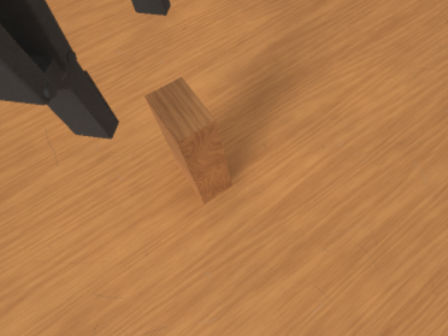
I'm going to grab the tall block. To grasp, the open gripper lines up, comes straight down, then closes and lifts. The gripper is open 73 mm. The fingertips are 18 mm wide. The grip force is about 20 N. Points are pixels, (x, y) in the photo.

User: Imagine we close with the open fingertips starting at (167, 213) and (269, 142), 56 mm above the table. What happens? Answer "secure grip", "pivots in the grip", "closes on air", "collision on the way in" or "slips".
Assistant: closes on air
